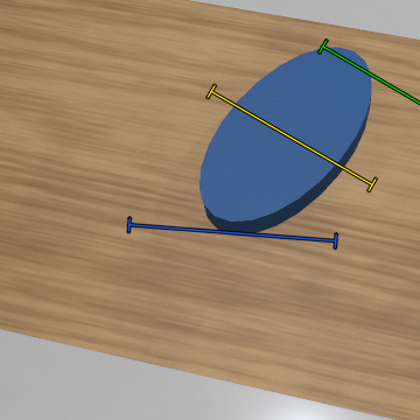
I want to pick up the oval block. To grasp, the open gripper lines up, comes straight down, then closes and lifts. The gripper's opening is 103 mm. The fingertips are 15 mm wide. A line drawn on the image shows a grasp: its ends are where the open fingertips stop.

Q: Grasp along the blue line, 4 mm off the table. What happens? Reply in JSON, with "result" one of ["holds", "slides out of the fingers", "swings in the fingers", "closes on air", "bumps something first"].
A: {"result": "slides out of the fingers"}
